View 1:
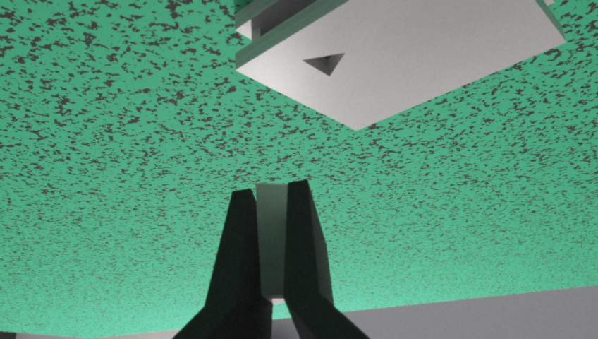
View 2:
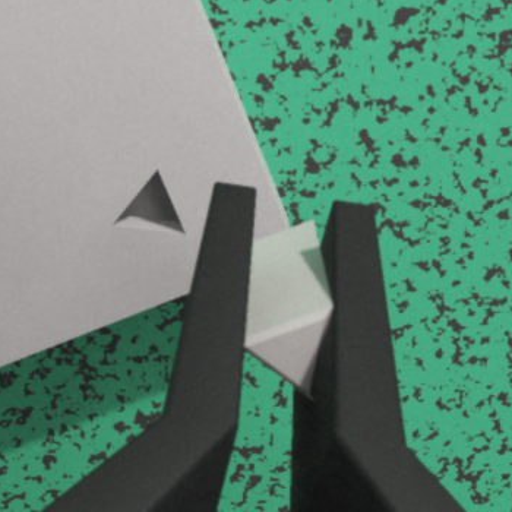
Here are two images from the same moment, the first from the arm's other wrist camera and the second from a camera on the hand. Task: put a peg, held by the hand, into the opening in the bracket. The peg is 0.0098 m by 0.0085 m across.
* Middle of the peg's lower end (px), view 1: (273, 186)
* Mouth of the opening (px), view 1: (325, 63)
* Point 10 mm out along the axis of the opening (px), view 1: (328, 101)
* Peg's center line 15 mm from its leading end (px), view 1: (277, 251)
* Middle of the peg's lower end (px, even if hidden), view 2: (281, 254)
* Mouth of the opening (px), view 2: (152, 209)
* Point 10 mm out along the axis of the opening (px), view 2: (149, 233)
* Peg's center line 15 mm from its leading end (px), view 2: (287, 307)
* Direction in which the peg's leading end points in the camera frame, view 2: [-0.08, -0.28, 0.96]
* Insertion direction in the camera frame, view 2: [-0.12, -0.27, 0.96]
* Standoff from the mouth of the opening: 26.6 mm
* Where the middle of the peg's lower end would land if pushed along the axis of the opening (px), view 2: (265, 187)
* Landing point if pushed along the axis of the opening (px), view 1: (269, 85)
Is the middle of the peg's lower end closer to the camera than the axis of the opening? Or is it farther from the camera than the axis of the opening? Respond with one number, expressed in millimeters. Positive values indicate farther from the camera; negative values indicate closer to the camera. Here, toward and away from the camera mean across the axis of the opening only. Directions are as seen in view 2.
-2.2
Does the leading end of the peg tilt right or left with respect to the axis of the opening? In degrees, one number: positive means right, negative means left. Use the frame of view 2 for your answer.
2
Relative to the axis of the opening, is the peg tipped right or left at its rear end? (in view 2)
Left
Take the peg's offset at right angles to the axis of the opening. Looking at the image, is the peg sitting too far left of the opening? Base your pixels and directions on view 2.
No
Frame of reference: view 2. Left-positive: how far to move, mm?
15.7 mm
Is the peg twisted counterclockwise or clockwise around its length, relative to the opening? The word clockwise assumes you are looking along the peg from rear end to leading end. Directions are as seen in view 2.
Clockwise
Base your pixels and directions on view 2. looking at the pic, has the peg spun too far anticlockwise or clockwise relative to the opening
clockwise
